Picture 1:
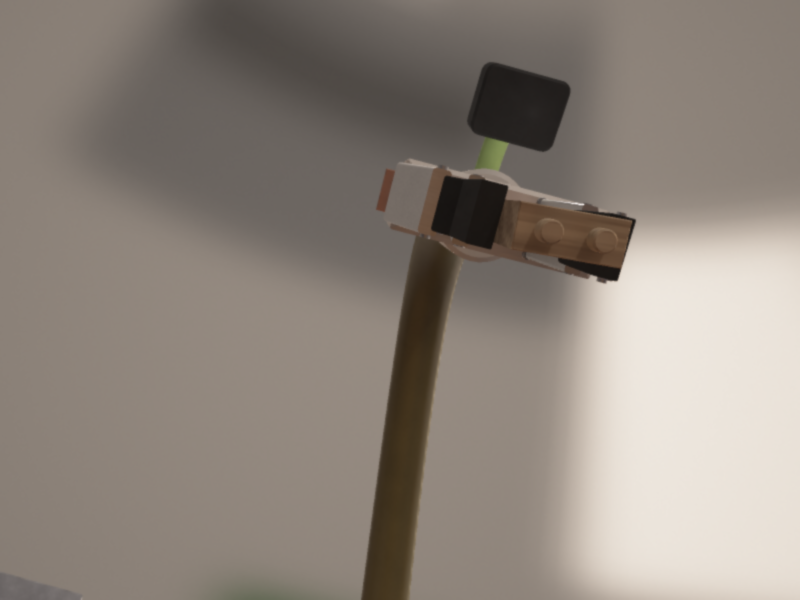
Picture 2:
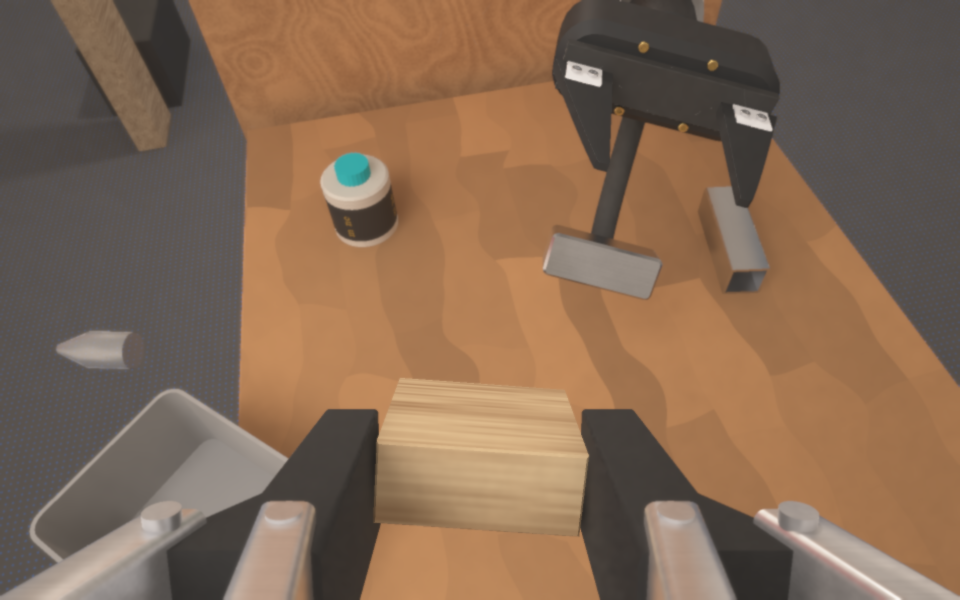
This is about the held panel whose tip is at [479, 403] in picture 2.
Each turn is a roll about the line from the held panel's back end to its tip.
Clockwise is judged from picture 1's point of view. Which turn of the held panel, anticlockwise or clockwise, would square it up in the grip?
Clockwise

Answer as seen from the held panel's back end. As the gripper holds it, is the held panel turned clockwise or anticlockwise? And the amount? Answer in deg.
Clockwise, 4°

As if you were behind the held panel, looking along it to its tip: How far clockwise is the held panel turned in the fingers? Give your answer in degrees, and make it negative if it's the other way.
4
